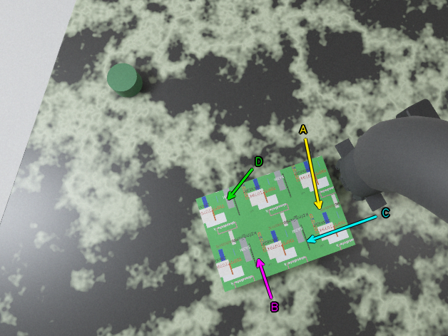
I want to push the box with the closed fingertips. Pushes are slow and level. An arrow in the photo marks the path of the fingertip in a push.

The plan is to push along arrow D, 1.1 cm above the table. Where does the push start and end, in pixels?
From (252, 169) to (228, 198)

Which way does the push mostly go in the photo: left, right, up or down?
down

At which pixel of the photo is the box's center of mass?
(274, 221)

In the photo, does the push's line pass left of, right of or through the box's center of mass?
Left of it

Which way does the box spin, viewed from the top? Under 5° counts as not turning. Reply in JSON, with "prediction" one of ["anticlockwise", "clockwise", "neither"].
{"prediction": "anticlockwise"}
